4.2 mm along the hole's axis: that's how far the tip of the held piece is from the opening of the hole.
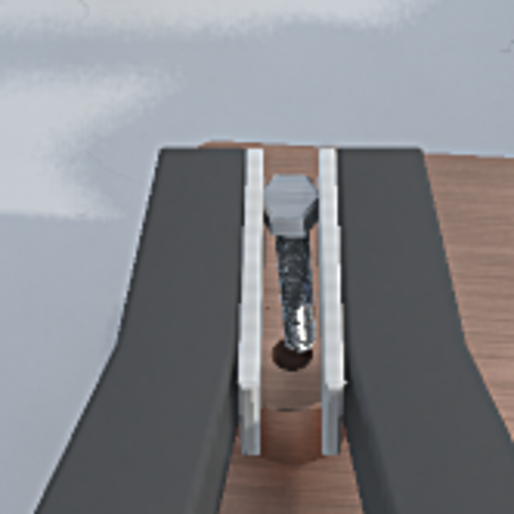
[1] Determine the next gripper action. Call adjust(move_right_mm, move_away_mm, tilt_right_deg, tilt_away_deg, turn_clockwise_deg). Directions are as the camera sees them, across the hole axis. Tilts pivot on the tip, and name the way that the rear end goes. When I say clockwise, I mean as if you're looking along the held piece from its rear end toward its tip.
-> adjust(-1.0, 0.6, 3, 1, 0)
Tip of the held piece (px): (300, 338)
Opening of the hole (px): (291, 354)
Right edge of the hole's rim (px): (312, 354)
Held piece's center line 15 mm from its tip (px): (294, 265)
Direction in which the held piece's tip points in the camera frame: [0.05, 0.63, 0.78]
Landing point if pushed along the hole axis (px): (300, 357)
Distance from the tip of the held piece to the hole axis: 0.12 cm
